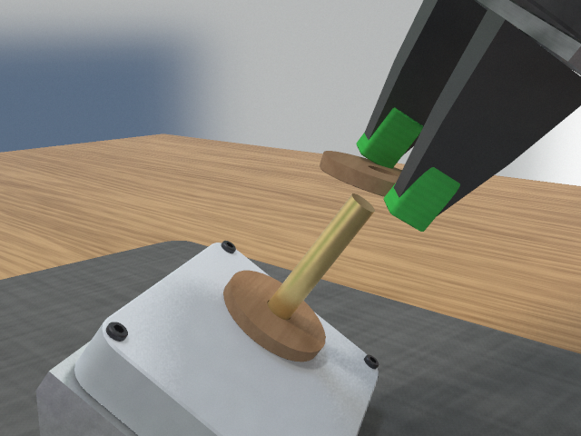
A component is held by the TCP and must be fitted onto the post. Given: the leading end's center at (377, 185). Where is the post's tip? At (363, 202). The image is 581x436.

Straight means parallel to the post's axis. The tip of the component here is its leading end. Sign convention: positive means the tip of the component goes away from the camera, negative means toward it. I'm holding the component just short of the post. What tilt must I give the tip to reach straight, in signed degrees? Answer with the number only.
5
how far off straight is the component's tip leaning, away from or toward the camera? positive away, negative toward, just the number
-5°
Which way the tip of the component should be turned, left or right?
It should be turned to the left.
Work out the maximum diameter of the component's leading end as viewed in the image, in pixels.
124
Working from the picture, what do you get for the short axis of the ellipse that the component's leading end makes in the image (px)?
18
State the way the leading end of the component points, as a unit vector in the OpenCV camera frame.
[-0.29, 0.93, 0.22]
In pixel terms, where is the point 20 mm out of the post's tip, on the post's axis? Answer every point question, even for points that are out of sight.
(399, 157)
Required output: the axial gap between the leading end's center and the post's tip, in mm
8.0
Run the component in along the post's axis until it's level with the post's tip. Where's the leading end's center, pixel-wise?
(363, 202)
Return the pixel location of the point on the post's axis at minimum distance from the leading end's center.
(377, 184)
